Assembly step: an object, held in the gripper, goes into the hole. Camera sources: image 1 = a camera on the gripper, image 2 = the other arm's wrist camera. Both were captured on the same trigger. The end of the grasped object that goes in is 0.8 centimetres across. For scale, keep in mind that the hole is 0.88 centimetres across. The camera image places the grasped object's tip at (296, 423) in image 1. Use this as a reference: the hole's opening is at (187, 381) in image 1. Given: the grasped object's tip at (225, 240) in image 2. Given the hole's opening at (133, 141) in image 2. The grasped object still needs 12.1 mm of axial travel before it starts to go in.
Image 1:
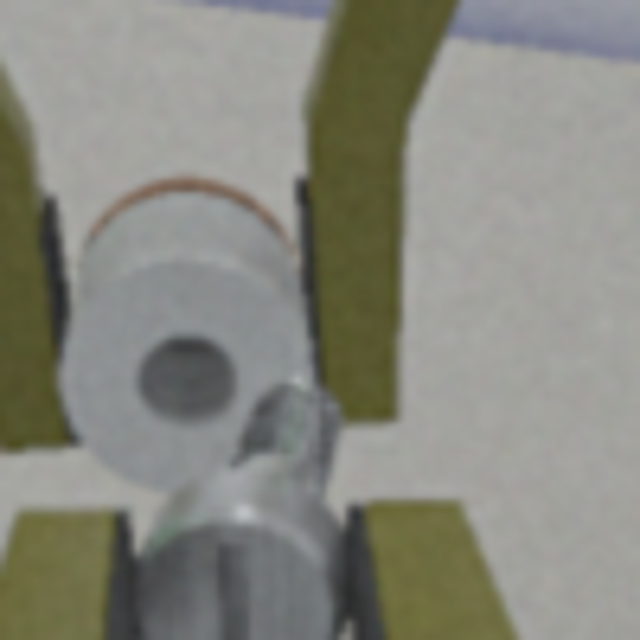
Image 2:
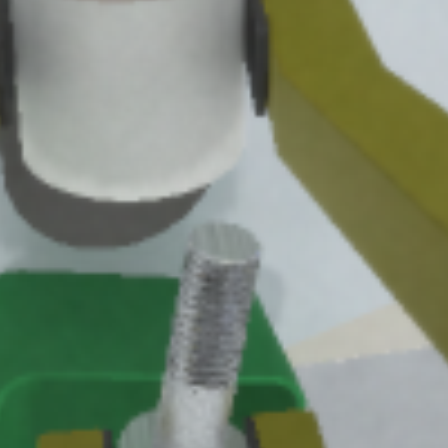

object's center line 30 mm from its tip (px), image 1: (243, 583)
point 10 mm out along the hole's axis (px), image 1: (187, 426)
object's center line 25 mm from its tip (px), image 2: (190, 434)
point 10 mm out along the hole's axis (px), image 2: (136, 225)
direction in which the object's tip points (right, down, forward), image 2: [0.14, -0.92, -0.38]
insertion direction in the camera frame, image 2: [-0.02, -0.91, -0.42]
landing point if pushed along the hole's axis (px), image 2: (224, 138)
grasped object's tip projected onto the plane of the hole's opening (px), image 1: (290, 370)
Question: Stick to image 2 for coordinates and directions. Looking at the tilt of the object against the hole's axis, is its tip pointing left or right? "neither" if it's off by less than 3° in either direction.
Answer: right
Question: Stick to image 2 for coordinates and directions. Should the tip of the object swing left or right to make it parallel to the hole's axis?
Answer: left
